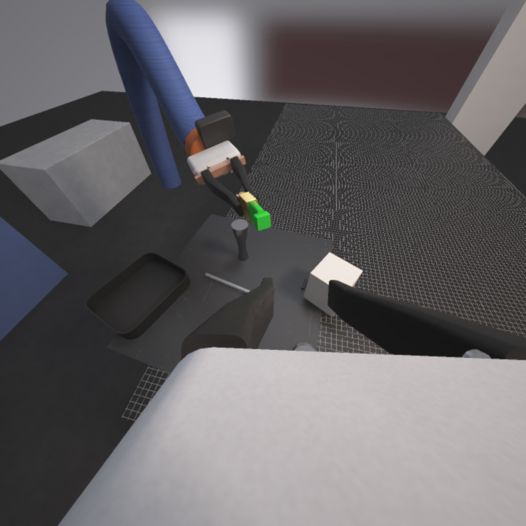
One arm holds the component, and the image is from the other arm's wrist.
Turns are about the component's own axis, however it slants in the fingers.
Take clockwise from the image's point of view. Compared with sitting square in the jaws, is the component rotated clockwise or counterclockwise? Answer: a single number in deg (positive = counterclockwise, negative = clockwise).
-11
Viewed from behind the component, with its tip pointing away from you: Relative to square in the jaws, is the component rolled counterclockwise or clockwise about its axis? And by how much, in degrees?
counterclockwise, 11 degrees
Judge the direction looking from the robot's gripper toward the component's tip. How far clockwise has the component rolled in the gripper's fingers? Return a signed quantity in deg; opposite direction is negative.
-11
